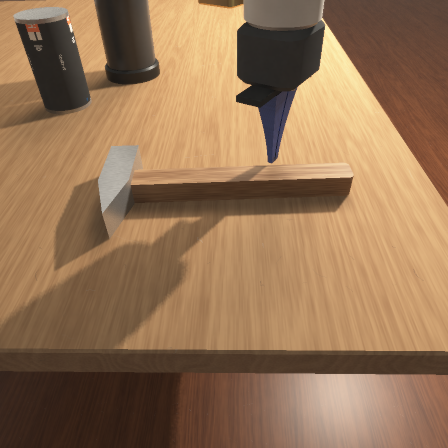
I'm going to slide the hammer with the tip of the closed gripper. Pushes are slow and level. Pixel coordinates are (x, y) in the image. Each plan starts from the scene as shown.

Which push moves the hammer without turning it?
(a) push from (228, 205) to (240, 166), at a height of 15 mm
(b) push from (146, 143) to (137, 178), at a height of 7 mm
(b)

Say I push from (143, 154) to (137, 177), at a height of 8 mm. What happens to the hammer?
It slides along with almost no turn.

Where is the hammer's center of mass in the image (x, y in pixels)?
(133, 181)

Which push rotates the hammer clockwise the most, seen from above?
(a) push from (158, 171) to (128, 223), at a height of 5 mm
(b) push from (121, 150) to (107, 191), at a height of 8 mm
(a)
